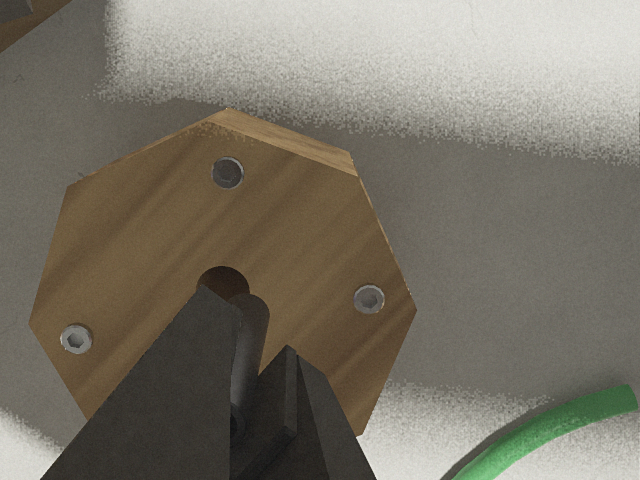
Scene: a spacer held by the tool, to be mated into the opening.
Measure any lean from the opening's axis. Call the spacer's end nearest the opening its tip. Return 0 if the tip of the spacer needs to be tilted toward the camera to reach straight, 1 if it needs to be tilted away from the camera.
1
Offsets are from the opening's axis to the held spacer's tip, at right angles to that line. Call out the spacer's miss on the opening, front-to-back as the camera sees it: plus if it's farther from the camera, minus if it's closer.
-1.5 mm
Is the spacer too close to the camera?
Yes.
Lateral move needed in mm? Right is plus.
-4.5 mm
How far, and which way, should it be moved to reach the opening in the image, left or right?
4.5 mm left
